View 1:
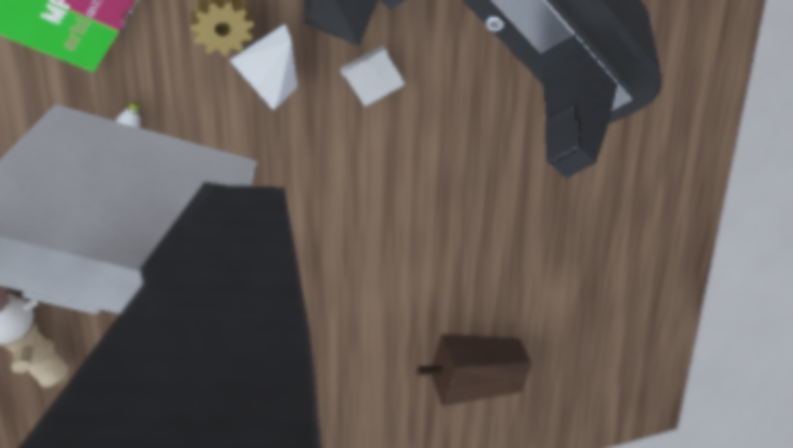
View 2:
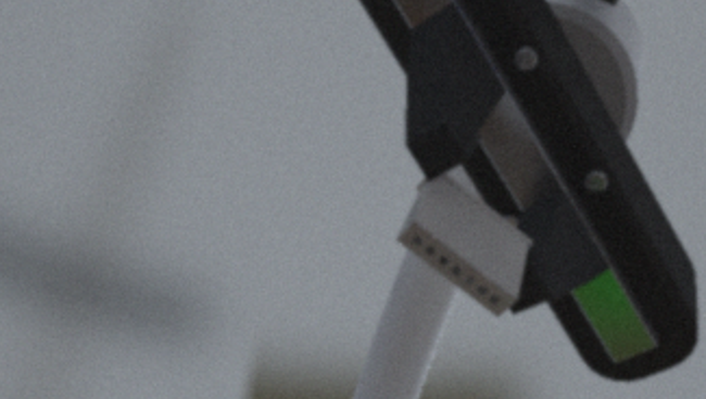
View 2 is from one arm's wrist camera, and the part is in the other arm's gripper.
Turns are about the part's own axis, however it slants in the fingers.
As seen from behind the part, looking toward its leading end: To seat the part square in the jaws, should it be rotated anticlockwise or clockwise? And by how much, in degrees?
anticlockwise, 19°
